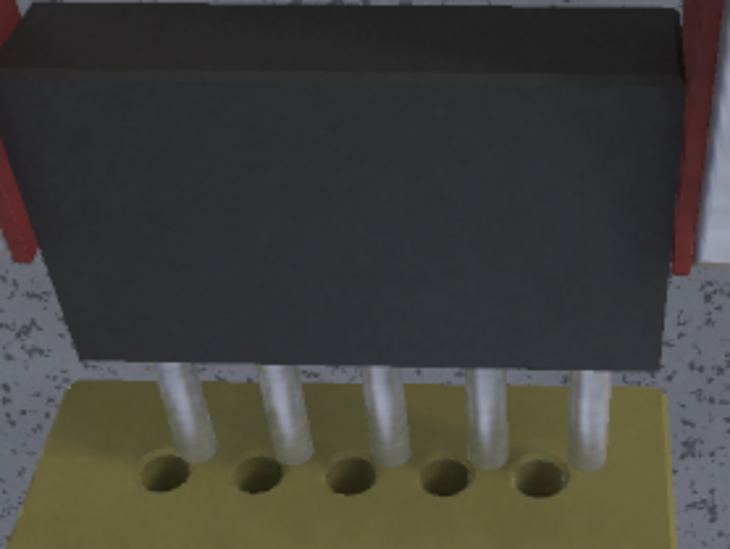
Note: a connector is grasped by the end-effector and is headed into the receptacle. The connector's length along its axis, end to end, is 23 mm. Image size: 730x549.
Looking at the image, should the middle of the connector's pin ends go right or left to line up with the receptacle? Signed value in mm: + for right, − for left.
-2
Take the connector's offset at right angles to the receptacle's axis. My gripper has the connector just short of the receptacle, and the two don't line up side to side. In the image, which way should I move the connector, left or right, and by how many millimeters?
Left, 2 mm
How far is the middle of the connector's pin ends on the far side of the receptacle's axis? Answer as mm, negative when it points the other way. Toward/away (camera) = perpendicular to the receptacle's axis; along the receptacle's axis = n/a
-1
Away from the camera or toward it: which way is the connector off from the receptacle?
toward
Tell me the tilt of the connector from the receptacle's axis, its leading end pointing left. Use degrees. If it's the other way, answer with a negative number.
+1
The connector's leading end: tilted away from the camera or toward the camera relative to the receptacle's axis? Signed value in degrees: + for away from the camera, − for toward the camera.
-3
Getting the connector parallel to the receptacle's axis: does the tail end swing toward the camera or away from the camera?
Toward
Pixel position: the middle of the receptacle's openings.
x=350, y=472
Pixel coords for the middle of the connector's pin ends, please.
x=391, y=453
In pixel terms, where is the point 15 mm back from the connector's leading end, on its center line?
x=360, y=205
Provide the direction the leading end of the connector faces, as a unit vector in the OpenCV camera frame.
[0.01, 0.68, 0.73]
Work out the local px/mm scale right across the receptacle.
18.7
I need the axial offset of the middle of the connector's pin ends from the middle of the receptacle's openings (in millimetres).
2
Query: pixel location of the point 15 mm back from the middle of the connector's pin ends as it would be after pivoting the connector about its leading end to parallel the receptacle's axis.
x=359, y=217
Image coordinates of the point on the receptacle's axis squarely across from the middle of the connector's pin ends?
x=345, y=443
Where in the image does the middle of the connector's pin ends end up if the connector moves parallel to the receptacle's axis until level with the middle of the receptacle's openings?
x=395, y=482
